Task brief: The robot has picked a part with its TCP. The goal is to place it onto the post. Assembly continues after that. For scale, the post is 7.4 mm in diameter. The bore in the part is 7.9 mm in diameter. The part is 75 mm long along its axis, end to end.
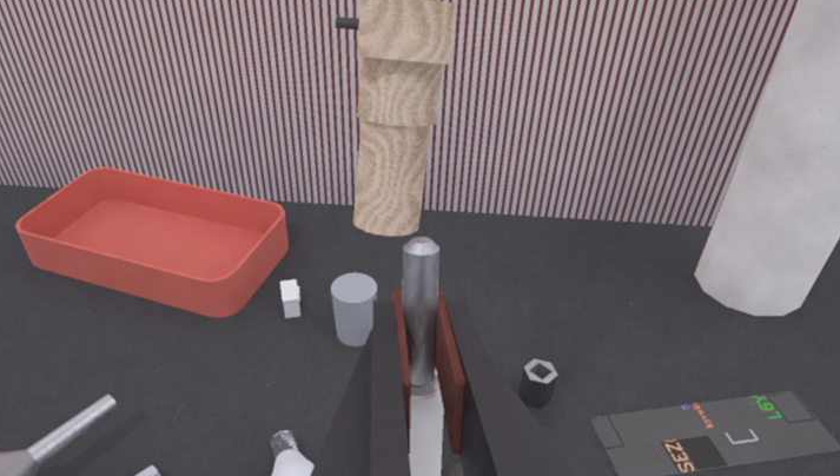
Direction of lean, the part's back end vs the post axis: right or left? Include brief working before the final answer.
Leading end at (385, 225)
30 mm back along its center line: (400, 77)
If it were straight, that would be at (385, 77)
The difference has a component of 14.8 px right
At about 5.21 px/mm, that's 14.8 / 5.21 = 2.8 mm
Its back end leans asin(2.8 / 30) = 5° that way, so its leading end points left
So: Right

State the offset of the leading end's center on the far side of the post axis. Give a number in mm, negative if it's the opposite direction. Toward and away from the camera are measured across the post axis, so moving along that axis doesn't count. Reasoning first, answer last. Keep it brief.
Leading end at (385, 225), post at (421, 240)
Gap along the axis ≈ 0.8 mm
Pushed straight on, it lands at (385, 229)
Its miss has a component of 10.9 px to the far side
Scale that way ≈ 1.65 px/mm
Offset = 10.9 / 1.65 = 6.6 mm
So: 6.6

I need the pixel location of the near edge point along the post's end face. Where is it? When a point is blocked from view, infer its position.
(421, 243)

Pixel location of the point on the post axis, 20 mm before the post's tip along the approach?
(423, 140)

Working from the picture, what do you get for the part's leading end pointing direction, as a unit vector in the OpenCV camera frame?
[-0.08, 0.91, 0.40]

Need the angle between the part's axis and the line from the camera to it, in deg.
71
